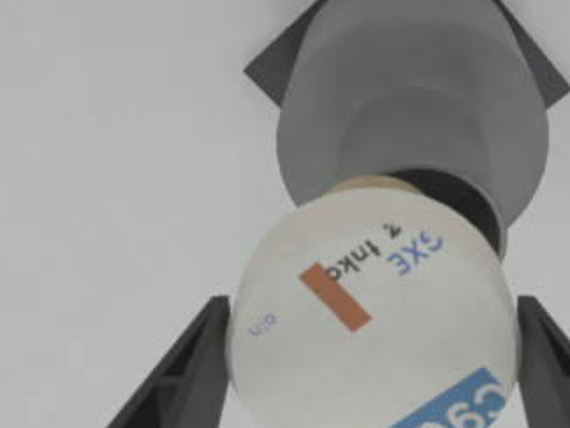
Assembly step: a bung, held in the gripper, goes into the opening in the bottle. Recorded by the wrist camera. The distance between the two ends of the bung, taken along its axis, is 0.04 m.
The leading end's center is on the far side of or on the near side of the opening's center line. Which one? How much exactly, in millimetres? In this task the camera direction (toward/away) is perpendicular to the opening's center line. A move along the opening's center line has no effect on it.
2 mm to the near side

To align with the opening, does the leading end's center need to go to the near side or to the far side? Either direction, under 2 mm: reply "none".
none
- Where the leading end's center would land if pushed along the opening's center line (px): [373, 237]

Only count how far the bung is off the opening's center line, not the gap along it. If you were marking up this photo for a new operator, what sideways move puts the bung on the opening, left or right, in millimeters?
Right, 8 mm

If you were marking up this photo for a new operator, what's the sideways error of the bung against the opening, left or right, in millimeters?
Left, 8 mm
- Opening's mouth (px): [417, 244]
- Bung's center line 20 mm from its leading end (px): [373, 292]
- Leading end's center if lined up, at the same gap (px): [417, 247]
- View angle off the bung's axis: 26°
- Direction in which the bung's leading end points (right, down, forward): [0.00, -0.44, 0.90]
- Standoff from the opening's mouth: 1 mm
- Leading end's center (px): [373, 240]

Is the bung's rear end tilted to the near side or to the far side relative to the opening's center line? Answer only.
Near side
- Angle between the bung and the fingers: 0°
